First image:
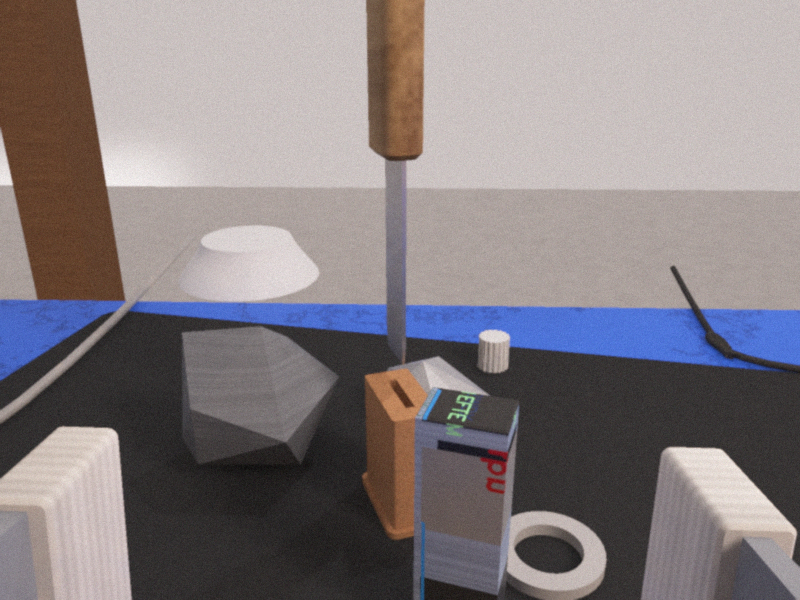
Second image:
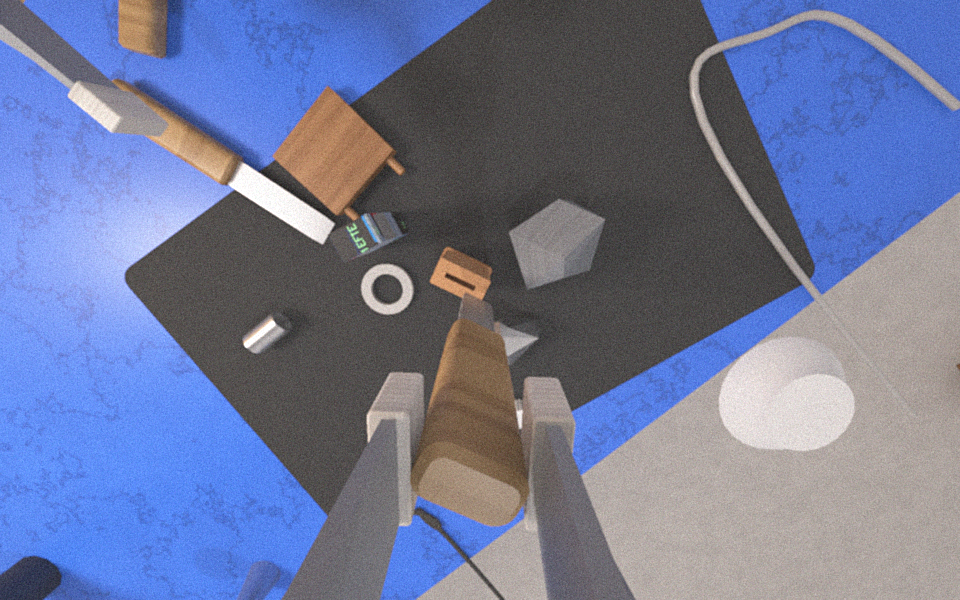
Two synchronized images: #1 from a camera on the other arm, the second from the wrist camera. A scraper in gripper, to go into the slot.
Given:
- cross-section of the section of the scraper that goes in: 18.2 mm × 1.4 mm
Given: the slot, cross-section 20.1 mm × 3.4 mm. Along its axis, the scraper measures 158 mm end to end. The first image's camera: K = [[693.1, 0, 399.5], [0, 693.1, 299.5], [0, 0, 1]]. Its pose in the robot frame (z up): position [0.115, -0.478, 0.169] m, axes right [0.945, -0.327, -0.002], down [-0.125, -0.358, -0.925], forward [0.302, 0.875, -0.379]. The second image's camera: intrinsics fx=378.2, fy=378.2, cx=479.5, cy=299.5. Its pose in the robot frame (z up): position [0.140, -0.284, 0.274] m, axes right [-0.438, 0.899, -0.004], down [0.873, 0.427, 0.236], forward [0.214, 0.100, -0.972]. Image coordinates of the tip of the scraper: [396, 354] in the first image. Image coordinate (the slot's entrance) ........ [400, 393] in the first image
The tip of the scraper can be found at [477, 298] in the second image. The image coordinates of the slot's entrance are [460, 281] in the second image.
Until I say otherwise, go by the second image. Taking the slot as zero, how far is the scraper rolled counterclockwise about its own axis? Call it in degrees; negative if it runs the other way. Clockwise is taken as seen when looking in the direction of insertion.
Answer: -1
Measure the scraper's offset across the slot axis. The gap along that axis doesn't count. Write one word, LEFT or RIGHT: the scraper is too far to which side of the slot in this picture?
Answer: RIGHT
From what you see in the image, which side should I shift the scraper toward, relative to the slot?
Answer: The left
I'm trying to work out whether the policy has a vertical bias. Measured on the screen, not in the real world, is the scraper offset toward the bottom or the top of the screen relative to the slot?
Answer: Bottom
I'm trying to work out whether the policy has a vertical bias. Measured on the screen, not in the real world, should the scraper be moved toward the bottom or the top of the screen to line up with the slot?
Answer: Top
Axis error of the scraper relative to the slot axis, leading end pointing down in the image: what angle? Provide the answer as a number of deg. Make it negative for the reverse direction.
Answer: 0
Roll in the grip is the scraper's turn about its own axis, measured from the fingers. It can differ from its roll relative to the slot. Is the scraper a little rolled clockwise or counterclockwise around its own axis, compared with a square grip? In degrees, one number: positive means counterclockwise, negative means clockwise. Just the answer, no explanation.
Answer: -25
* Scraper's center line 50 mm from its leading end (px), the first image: [395, 221]
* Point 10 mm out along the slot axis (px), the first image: [400, 367]
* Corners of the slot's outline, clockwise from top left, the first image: [387, 380], [396, 379], [415, 406], [405, 408]
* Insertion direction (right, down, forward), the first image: [0.00, 0.93, 0.38]
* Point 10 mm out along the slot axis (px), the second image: [459, 285]
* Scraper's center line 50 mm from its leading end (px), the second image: [476, 323]
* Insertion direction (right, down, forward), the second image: [0.00, -0.24, 0.97]
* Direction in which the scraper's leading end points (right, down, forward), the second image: [0.00, -0.24, 0.97]
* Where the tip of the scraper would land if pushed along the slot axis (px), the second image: [477, 295]
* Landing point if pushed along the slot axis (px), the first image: [396, 374]
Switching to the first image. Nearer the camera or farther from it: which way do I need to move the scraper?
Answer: Nearer the camera.
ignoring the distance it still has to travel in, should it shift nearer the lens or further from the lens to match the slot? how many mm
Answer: nearer the lens, 13.7 mm
